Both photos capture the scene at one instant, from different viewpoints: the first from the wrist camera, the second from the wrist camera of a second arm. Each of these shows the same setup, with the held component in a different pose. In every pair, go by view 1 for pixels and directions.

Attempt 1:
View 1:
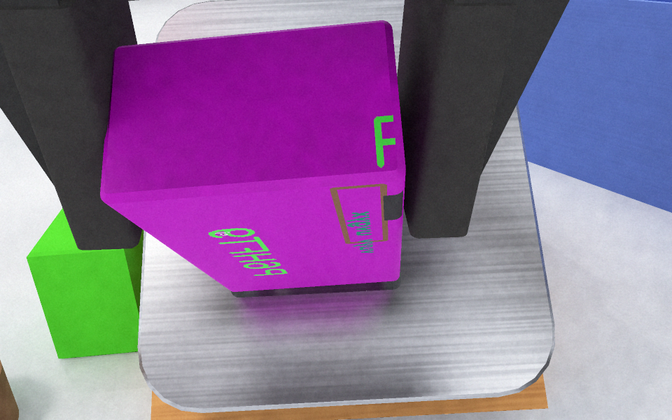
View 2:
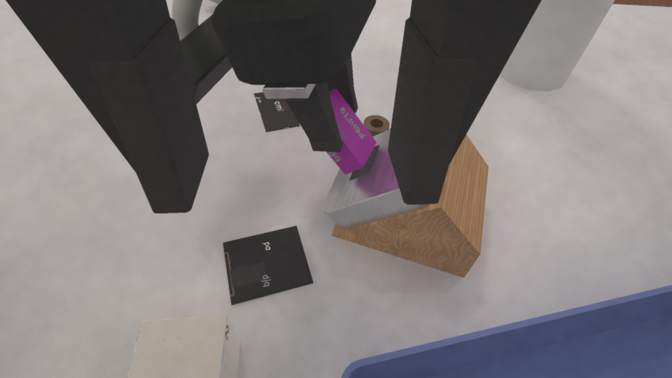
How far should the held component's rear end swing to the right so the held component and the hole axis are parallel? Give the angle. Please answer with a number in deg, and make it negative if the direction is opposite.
5
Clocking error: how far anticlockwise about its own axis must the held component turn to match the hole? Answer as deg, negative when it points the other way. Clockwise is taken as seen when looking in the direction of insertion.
0
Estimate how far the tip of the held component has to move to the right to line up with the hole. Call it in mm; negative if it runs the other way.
0.3
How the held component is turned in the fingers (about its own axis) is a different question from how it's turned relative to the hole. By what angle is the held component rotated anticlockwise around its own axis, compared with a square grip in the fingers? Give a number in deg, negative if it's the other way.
0
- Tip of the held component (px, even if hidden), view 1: (311, 237)
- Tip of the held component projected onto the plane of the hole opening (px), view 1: (312, 243)

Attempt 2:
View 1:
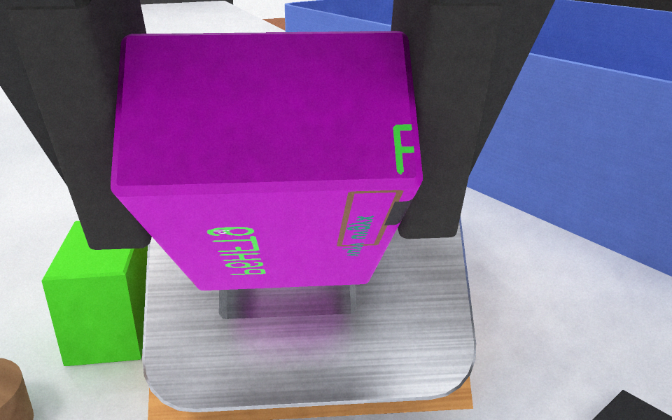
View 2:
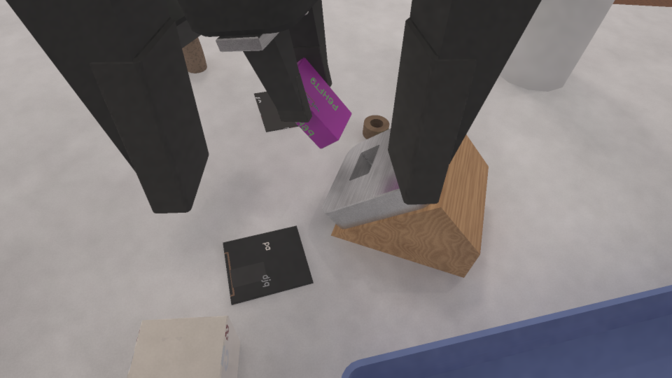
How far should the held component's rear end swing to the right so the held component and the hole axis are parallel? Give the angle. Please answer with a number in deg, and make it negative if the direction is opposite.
0
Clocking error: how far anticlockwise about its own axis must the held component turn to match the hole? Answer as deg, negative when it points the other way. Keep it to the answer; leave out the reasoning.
0
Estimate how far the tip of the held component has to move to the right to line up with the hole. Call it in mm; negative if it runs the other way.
0.0
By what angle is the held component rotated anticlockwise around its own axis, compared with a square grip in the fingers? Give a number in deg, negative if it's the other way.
0
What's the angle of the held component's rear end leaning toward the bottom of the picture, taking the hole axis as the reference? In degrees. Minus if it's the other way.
0
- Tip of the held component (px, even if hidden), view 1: (283, 238)
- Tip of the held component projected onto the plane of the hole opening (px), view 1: (287, 275)
